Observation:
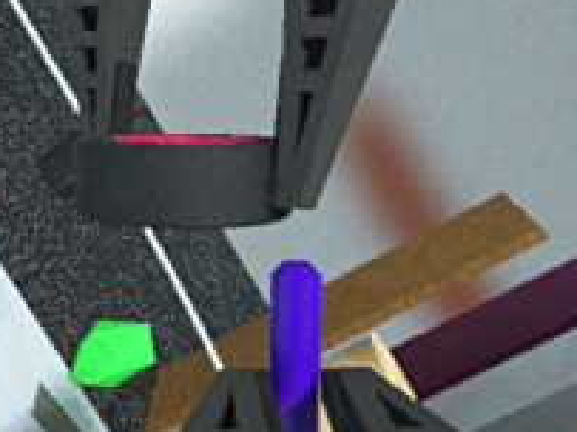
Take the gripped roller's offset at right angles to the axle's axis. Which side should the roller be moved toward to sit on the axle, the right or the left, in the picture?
right
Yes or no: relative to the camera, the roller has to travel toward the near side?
Yes
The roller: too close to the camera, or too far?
Too far
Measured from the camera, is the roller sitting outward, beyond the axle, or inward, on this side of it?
Outward
